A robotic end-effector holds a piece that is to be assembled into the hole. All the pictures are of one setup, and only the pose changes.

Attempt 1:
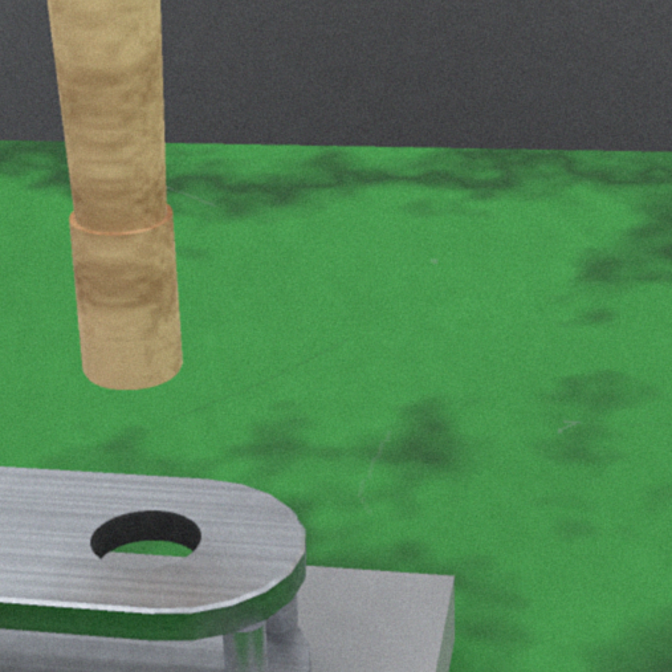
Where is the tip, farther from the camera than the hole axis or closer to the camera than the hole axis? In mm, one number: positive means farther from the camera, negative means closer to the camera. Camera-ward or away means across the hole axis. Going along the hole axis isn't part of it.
12.4

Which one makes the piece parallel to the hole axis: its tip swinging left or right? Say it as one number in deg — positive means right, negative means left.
0

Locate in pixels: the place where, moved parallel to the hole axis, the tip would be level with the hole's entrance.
(142, 486)

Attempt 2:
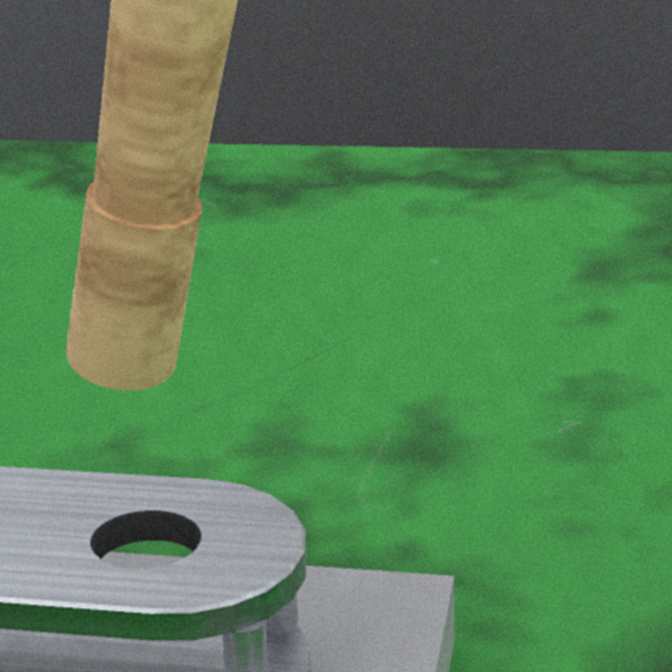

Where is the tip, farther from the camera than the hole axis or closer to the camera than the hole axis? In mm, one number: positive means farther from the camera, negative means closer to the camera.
-8.2

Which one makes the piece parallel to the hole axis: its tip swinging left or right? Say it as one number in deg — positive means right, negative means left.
11

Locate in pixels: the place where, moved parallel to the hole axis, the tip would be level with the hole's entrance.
(137, 576)

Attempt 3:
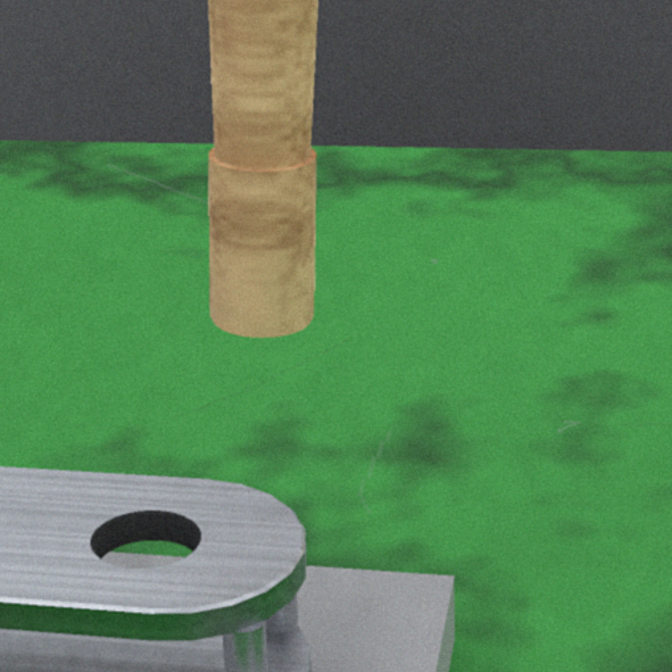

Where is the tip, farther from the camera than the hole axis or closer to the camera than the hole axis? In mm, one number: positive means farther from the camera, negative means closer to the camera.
6.3

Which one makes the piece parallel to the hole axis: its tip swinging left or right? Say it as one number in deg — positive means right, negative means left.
3

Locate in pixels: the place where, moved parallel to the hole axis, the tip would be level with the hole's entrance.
(270, 503)

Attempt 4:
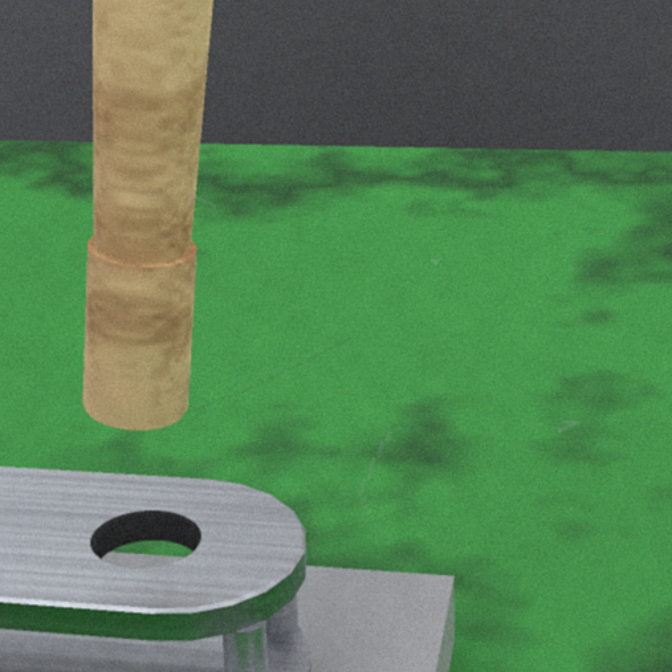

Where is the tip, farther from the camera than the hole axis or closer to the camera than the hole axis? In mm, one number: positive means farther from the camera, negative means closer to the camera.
0.0

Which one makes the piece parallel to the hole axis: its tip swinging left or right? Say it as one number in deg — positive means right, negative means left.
6

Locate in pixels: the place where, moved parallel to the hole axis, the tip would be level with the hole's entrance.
(145, 538)

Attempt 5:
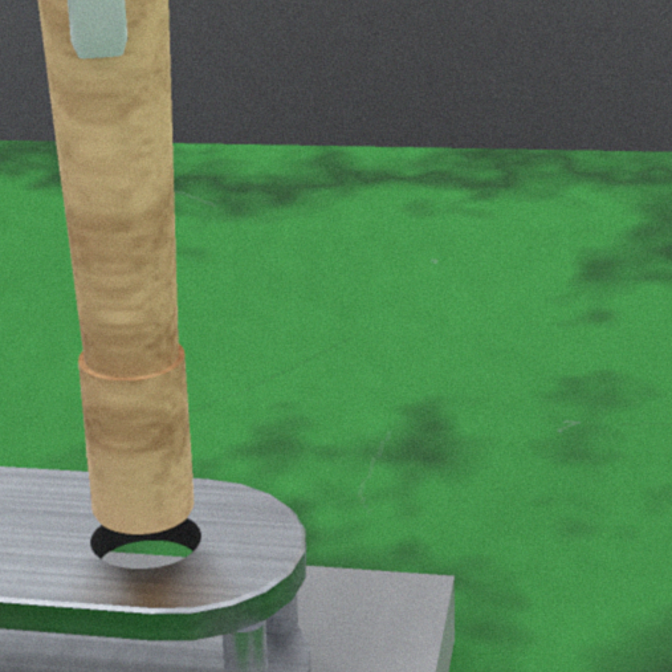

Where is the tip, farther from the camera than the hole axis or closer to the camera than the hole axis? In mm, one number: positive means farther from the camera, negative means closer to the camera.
0.0

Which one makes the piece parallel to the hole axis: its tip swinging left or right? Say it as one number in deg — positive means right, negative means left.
0

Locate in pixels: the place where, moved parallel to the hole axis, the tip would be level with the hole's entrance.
(145, 538)

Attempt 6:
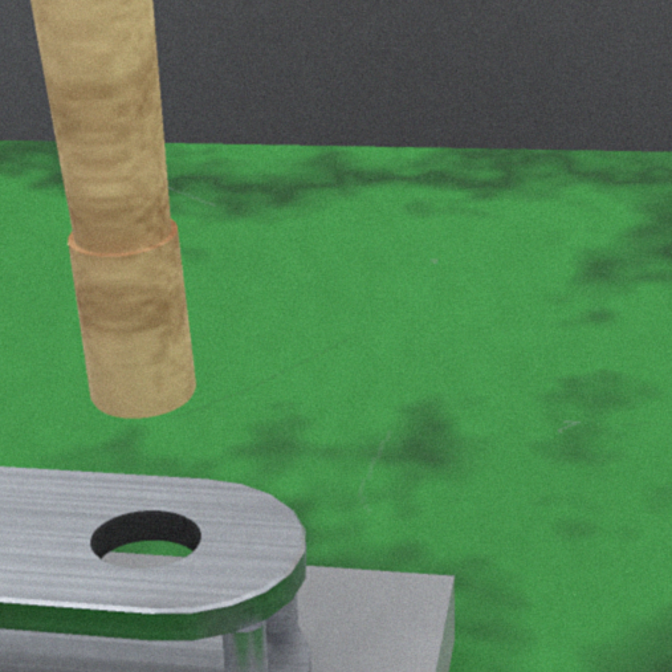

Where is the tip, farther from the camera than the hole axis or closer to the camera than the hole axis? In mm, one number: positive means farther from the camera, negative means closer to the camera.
-1.0

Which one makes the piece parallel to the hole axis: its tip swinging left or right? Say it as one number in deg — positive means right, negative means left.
-3

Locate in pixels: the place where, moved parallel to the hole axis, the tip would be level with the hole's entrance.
(155, 542)

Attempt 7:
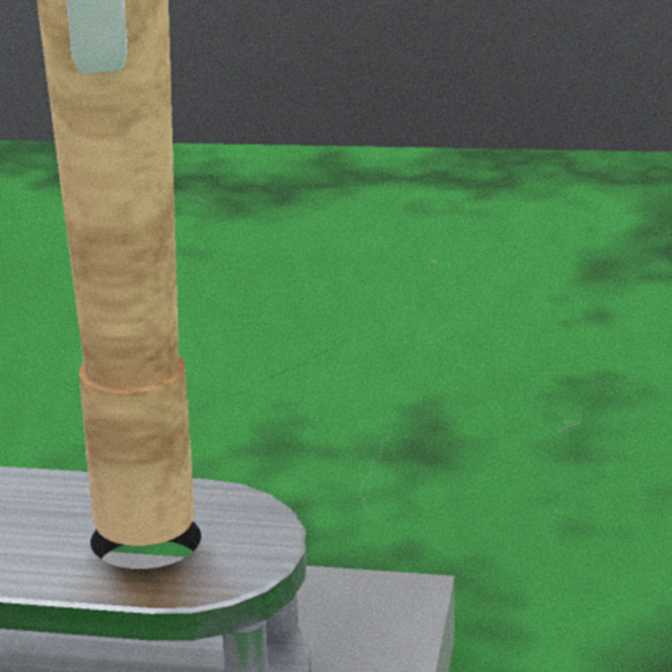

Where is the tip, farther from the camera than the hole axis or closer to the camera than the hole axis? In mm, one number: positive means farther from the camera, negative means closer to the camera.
0.0

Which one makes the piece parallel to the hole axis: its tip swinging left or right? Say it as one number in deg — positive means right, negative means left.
0

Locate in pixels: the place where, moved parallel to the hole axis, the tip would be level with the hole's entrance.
(145, 538)

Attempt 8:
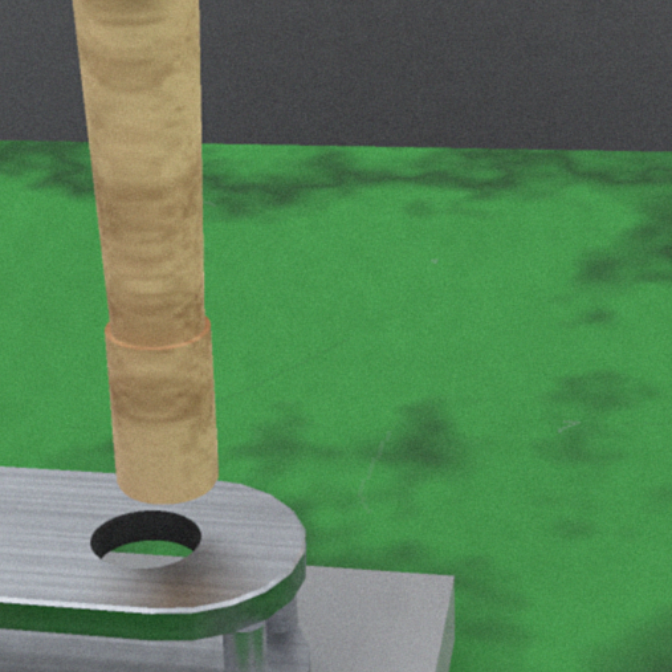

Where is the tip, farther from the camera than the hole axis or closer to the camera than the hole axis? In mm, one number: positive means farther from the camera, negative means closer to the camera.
1.9

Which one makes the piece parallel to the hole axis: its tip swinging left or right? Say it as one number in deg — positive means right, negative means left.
0

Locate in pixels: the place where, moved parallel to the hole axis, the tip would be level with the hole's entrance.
(171, 528)
